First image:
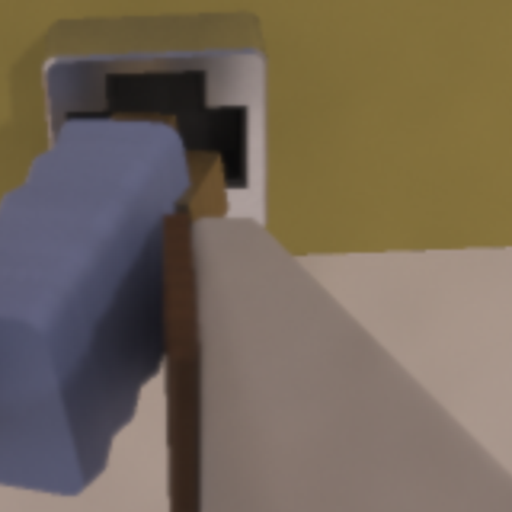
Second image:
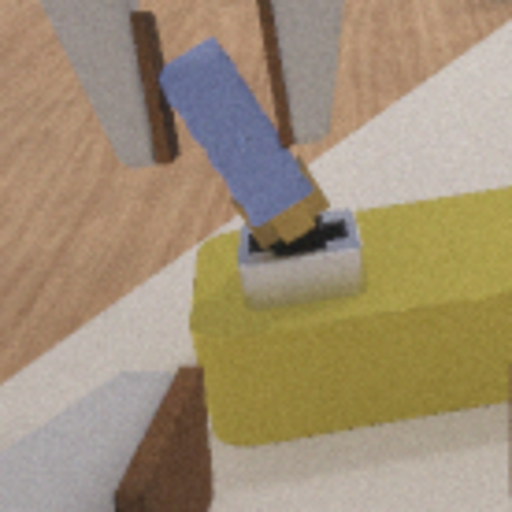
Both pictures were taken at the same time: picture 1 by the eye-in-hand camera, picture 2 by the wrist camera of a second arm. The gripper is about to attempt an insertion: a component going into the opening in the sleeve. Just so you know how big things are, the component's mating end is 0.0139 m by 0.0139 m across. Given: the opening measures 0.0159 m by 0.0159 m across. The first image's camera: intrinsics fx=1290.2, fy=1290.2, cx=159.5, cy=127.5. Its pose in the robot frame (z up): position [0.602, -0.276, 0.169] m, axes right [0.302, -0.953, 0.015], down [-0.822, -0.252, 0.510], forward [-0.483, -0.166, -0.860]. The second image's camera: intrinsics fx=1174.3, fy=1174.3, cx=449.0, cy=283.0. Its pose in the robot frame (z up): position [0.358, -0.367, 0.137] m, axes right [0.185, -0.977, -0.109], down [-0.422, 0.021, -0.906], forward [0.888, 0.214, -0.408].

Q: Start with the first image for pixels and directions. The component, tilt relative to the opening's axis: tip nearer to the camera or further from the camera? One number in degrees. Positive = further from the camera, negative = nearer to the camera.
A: -1
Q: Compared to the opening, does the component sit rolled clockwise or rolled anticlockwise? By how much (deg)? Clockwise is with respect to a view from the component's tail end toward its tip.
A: anticlockwise, 8 degrees
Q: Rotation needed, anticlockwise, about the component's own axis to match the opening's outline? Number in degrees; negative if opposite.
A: -8
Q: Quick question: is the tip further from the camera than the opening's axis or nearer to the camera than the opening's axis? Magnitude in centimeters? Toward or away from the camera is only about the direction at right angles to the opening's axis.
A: further, 0.09 cm
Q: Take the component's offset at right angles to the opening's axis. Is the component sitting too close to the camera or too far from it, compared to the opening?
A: Too far
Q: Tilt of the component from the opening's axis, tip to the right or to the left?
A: right
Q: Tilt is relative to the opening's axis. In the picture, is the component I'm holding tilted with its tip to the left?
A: No
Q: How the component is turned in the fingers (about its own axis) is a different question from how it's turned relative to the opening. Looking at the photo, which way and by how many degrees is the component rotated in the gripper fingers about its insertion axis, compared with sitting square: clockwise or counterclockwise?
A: counterclockwise, 10°
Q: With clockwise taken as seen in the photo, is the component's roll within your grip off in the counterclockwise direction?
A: Yes
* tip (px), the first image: [158, 174]
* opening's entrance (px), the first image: [158, 151]
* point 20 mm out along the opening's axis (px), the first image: [162, 277]
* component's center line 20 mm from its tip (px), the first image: [71, 301]
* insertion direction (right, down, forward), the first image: [-0.01, -0.51, 0.86]
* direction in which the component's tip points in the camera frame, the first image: [0.36, -0.50, 0.79]
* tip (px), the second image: [295, 223]
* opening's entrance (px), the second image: [298, 235]
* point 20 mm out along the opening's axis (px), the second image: [278, 126]
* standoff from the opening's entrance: 0.27 cm
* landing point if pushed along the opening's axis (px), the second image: [297, 237]
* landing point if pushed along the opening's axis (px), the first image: [158, 159]
